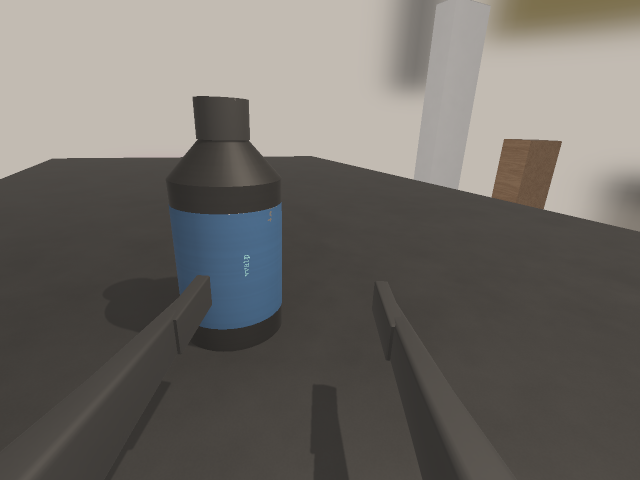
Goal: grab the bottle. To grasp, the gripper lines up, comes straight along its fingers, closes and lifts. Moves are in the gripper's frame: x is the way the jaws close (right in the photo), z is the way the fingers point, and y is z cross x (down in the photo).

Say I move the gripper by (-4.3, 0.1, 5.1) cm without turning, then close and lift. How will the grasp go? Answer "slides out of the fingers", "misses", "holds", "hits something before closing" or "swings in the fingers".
holds

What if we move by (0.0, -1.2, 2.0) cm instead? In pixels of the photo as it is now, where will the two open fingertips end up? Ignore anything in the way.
(222, 247) and (369, 252)

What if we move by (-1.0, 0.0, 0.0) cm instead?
(187, 290) and (349, 295)

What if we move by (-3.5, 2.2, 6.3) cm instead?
(191, 272) and (300, 275)

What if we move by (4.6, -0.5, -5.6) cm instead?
(318, 384) and (584, 392)

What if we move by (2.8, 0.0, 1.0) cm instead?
(279, 282) and (430, 287)

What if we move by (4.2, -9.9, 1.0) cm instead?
(318, 33) and (512, 40)

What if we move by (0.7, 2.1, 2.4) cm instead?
(242, 303) and (375, 307)

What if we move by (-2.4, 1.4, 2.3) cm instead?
(179, 291) and (315, 295)
